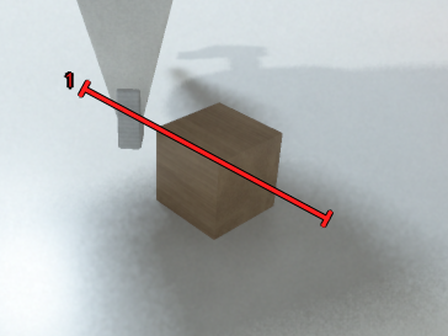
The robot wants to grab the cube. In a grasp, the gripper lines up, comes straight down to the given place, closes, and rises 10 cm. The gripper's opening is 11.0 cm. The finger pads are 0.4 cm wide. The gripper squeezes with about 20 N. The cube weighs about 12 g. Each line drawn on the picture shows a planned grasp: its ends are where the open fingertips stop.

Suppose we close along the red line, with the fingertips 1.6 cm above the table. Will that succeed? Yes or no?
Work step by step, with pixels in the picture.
Open fingertips: [84, 88] and [326, 218]
Way in: clear.
The fingers overlap it by 1.1 cm from their tips.
Width at the pads: 2.6 cm
Once gripped, the pads press on it head-on.
Weight: about 12 g
Center of mass: [216, 167], 0.0 cm horizontally from the middle of where it's gripped
The pads can hold that.
Answer: Yes
